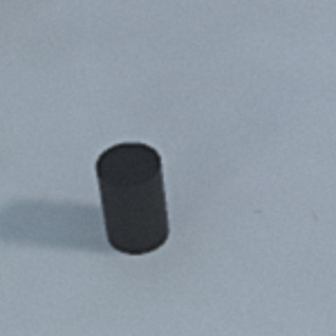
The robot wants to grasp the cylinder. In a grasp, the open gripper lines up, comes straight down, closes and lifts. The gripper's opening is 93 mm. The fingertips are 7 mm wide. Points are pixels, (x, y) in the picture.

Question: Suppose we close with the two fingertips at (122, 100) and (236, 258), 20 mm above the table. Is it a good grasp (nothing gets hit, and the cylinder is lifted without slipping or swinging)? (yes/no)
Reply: no
